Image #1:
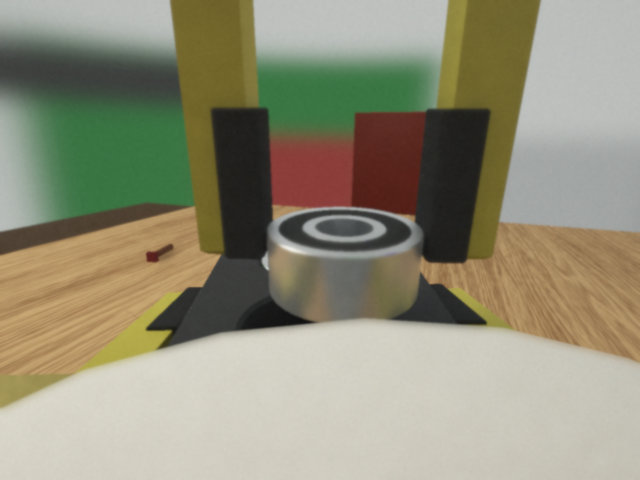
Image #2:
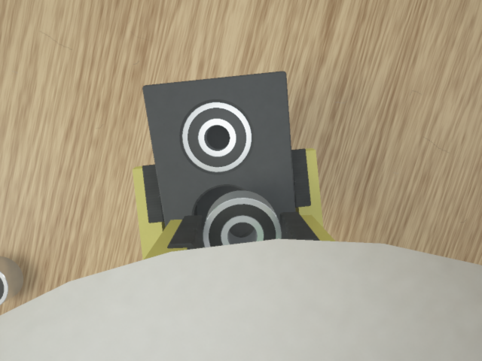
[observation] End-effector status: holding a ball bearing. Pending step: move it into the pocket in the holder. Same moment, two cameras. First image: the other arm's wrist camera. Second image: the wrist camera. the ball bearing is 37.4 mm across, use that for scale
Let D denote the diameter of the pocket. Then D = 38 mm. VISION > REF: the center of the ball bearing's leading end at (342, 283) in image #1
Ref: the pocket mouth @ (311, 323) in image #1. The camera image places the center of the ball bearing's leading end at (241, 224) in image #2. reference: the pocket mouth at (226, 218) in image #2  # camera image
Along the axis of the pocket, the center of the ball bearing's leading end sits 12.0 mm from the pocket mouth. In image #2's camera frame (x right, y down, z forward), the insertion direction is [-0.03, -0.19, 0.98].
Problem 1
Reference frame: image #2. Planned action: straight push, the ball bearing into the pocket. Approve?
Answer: No. Move the ball bearing 0.0080 m left and 0.0008 m to the far side. Then guide it straight in.
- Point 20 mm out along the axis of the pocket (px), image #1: (311, 255)
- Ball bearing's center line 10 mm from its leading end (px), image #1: (343, 247)
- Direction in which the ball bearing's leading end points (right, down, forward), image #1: [0.00, 0.94, 0.35]
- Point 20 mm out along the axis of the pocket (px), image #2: (225, 232)
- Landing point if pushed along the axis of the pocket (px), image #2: (240, 217)
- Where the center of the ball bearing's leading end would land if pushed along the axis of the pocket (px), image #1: (341, 323)
